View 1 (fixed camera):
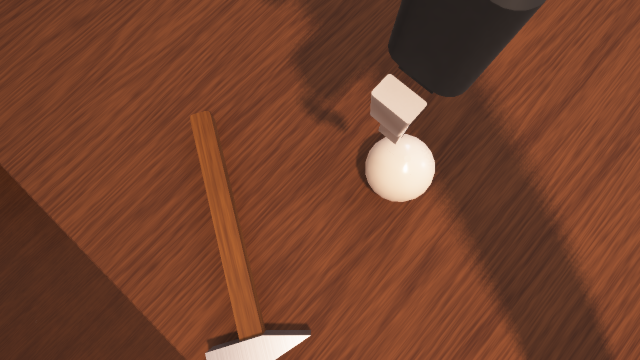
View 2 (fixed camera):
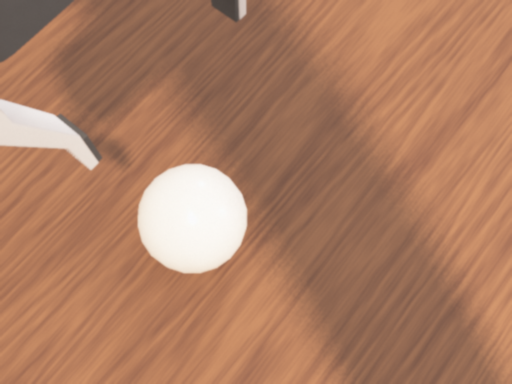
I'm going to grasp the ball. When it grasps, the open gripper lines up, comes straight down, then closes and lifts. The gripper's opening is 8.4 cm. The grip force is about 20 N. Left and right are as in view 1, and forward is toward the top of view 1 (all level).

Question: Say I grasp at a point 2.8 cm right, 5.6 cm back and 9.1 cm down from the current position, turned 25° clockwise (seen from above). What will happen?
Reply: The fingers miss it, and close on air.
